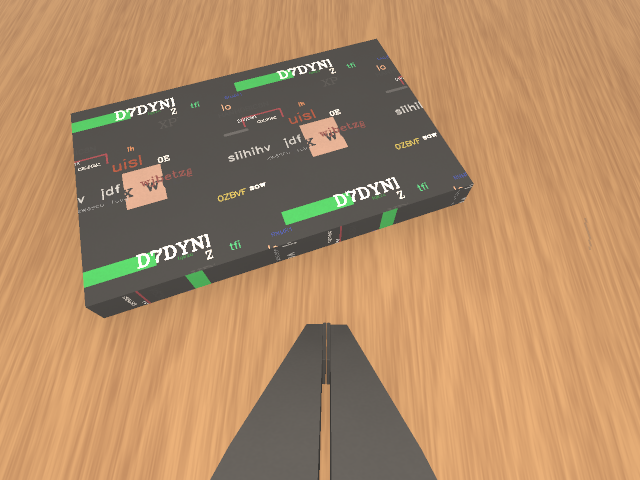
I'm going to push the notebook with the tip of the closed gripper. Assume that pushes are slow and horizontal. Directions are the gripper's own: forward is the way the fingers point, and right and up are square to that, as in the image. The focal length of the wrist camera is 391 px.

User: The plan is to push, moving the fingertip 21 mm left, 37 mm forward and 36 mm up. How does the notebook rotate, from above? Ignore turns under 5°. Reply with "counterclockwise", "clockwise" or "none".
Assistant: none
